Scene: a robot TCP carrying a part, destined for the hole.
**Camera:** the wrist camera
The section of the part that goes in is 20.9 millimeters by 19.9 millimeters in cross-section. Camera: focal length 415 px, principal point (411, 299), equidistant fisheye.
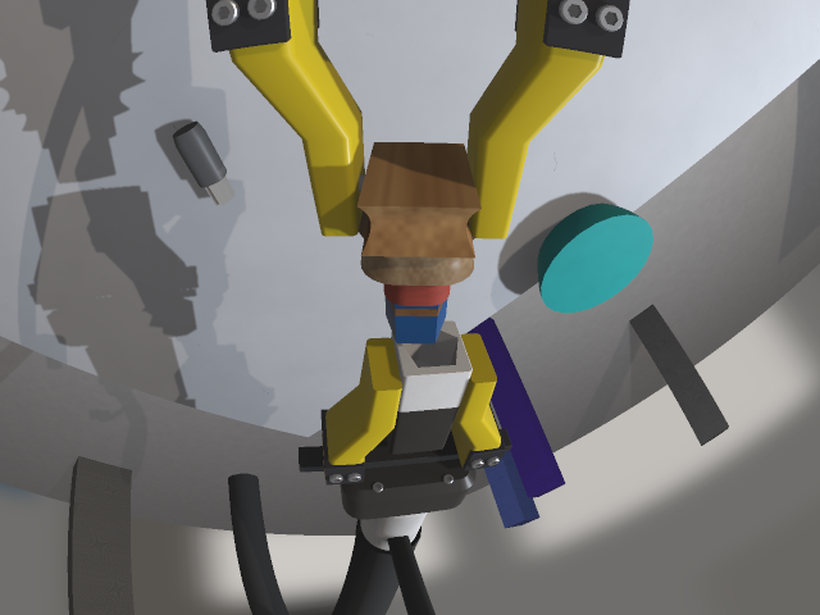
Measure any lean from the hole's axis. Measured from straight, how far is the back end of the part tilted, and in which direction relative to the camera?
2.1°, toward the camera

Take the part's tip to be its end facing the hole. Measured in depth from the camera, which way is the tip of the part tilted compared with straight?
Away from the camera

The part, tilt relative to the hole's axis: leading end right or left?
Right

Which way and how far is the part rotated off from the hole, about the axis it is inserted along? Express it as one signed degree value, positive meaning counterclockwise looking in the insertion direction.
-11.0°

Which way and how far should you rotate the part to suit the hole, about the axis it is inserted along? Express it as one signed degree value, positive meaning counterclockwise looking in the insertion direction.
+11.0°

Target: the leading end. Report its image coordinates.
(415, 325)

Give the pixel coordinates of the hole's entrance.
(431, 346)

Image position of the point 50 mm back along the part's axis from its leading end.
(418, 194)

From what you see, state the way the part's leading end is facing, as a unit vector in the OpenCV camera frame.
[-0.01, 0.75, 0.67]

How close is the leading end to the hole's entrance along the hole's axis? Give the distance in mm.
7.7 mm

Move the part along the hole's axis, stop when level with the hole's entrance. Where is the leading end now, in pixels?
(413, 340)

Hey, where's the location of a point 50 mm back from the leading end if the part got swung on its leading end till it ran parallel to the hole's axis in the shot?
(439, 194)

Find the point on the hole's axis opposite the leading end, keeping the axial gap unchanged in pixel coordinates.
(435, 331)
